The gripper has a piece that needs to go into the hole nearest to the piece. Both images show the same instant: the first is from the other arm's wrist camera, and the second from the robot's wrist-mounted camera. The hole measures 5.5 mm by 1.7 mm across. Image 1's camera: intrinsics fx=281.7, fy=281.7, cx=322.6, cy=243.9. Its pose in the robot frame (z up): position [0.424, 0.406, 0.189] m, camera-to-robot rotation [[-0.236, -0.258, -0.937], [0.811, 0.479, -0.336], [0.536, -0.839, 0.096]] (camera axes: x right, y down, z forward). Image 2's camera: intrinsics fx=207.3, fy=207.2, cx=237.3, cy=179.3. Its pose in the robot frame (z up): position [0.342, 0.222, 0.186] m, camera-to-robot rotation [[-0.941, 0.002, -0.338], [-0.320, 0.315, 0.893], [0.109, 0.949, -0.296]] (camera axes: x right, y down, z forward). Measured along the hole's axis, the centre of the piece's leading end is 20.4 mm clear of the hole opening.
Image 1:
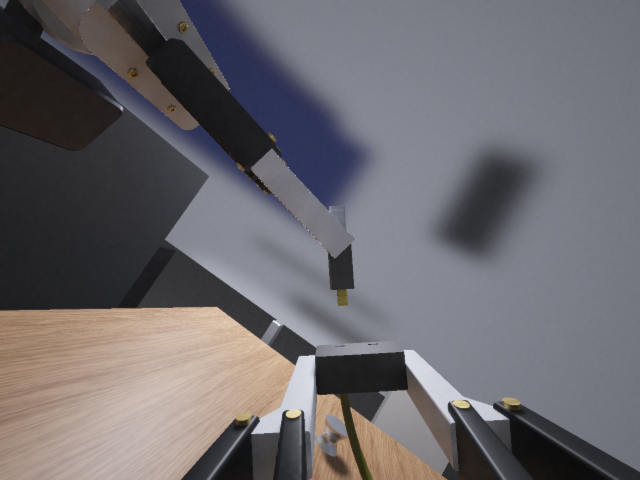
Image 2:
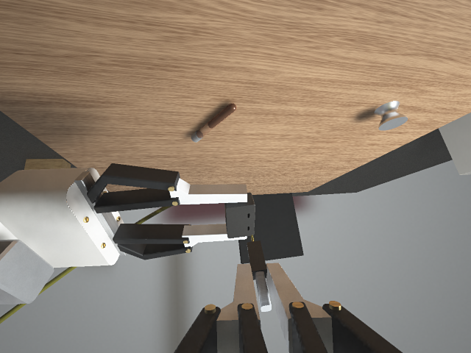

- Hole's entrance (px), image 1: (340, 346)
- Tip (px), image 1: (342, 305)
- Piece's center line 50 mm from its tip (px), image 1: (336, 211)
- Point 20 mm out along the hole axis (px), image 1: (337, 306)
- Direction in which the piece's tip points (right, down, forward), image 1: [0.06, 0.99, -0.11]
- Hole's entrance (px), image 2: (248, 215)
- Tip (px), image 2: (251, 236)
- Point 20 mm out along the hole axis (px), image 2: (253, 234)
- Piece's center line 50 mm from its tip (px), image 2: (265, 304)
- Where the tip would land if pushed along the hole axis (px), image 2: (247, 218)
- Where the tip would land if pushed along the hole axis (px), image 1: (345, 346)

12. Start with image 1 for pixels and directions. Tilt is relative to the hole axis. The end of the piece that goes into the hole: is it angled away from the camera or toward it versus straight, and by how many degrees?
Away from the camera, 2°

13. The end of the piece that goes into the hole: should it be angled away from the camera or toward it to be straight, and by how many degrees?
Toward the camera, 2°

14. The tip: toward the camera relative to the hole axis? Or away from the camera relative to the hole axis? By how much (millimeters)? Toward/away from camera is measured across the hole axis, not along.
Toward, 1.1 mm

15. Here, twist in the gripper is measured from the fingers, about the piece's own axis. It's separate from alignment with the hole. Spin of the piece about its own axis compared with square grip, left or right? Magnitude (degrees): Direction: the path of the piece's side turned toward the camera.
Unclear from this view: somewhere between 7° left and 32° right. A closer look or another angle would help.

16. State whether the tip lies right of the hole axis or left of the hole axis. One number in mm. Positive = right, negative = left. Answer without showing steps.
+2.8

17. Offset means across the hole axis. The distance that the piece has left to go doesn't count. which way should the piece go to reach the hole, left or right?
left

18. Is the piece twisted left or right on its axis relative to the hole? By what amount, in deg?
Can't tell exactly from this view: somewhere between 13° left and 26° right. I'd look again from closer, or from another side.

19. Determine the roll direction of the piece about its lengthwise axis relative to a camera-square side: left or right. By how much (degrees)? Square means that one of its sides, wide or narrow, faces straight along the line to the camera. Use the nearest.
Unclear from this view: somewhere between 5° left and 41° right. A closer look or another angle would help.

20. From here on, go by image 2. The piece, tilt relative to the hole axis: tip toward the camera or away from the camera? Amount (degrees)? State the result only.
0°

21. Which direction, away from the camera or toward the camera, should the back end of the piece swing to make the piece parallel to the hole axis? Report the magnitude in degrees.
0°
